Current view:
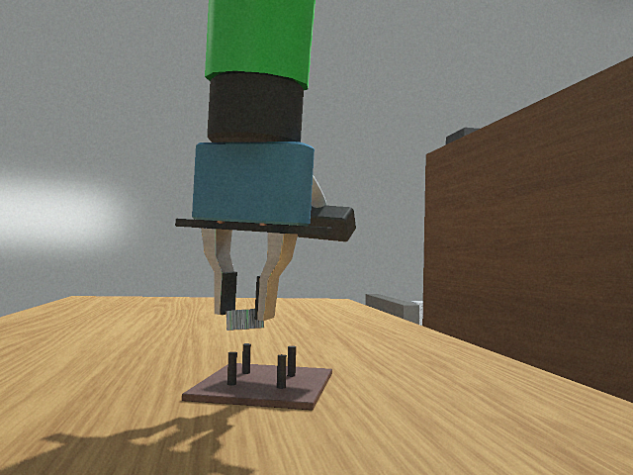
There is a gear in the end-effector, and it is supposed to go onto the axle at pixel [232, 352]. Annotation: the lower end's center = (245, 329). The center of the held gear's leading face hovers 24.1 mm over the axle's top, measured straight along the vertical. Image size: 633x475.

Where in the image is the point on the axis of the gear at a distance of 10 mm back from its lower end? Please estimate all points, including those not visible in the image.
(245, 315)
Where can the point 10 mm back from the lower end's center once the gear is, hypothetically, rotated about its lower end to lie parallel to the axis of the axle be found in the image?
(246, 315)
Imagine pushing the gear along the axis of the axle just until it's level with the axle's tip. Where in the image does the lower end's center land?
(244, 363)
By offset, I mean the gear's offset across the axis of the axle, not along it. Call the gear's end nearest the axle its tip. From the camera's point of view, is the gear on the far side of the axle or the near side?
The near side
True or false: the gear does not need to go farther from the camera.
False
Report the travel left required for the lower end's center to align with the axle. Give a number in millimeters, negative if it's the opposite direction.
9.0
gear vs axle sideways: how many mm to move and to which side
9.0 mm, left
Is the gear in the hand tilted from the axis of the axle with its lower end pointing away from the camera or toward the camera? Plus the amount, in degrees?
toward, 9 degrees
